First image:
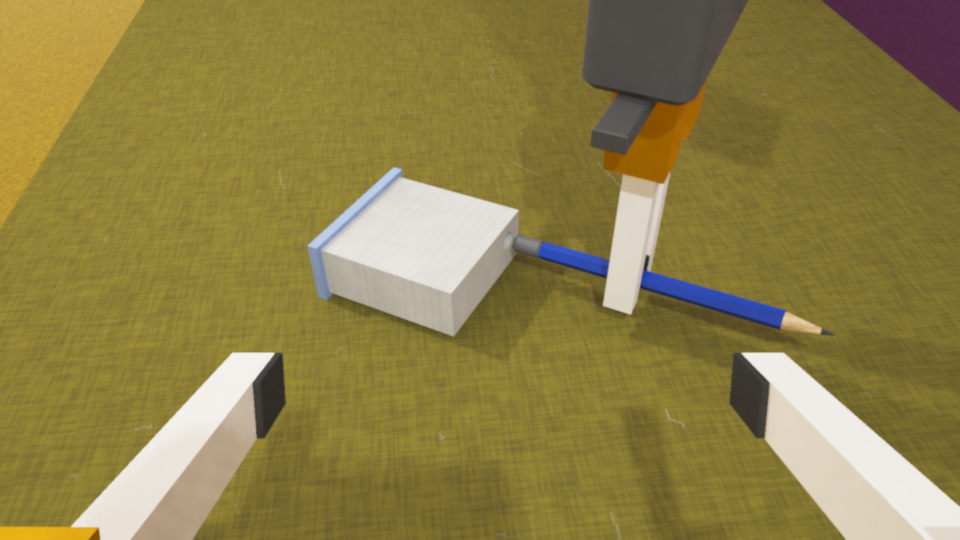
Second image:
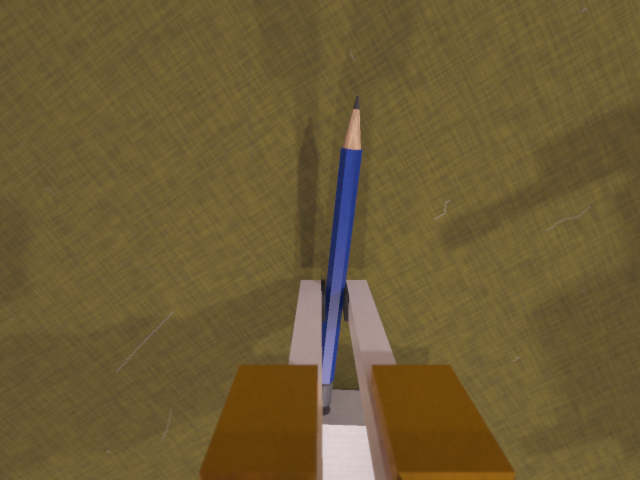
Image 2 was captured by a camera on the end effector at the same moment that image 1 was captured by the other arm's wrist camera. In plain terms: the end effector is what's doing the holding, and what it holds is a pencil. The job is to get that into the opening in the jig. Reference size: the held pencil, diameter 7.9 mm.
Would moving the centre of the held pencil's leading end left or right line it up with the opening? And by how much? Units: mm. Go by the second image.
0 mm
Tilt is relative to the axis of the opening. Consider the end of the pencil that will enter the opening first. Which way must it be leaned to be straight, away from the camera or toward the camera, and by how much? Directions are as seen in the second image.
Toward the camera, 3°
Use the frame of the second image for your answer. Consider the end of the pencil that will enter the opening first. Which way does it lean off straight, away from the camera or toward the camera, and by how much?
Away from the camera, 3°
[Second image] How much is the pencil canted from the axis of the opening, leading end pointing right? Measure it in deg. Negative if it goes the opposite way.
-3
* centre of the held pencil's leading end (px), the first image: (515, 242)
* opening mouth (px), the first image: (508, 240)
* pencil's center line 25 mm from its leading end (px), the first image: (566, 257)
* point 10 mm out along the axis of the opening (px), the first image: (528, 246)
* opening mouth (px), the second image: (321, 409)
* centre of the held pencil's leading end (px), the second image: (322, 402)
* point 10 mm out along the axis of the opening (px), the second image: (322, 390)
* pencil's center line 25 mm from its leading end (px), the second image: (327, 357)
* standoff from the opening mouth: 4 mm
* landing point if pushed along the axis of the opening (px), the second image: (321, 409)
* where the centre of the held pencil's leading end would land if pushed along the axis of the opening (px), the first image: (507, 240)
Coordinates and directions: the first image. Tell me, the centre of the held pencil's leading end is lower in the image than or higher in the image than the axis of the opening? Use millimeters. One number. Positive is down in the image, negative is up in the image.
0
